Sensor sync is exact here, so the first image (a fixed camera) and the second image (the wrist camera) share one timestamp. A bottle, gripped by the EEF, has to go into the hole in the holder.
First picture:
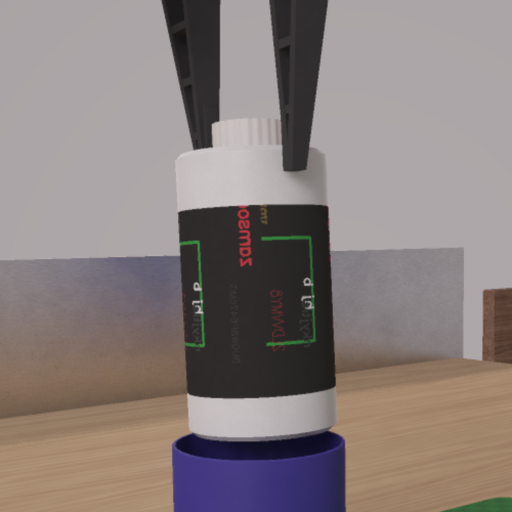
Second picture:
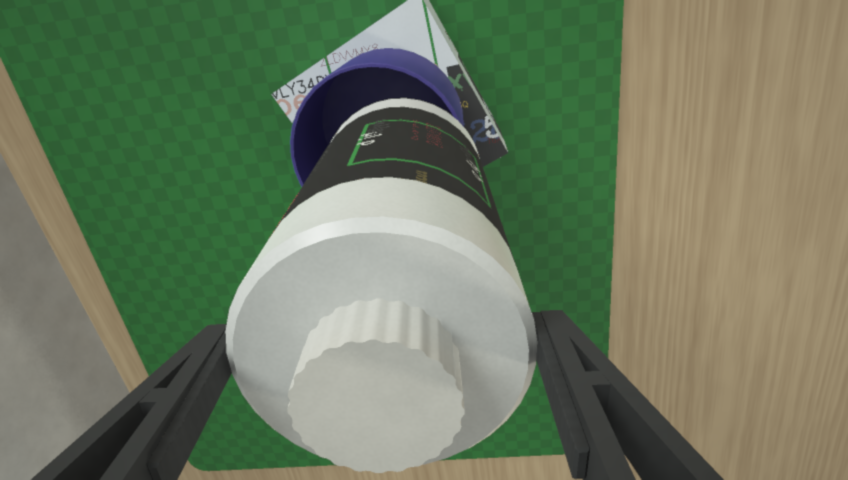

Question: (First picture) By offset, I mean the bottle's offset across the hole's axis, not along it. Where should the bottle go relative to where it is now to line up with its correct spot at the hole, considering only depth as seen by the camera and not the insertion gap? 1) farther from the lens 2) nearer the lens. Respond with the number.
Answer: 2

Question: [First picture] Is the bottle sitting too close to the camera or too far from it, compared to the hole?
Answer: Too far

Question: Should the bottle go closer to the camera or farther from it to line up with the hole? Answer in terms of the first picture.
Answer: Closer

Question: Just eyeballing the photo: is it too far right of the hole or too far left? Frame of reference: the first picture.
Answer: It's too far right.

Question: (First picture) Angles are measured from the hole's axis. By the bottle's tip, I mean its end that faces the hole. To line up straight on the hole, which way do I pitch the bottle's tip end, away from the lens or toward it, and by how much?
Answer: Away from the lens, 2°

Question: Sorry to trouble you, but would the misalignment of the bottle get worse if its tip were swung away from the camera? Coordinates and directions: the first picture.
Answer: No

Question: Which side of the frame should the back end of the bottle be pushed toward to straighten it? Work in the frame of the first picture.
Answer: Right

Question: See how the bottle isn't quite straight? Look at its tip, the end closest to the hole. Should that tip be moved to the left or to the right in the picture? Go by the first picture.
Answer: Left
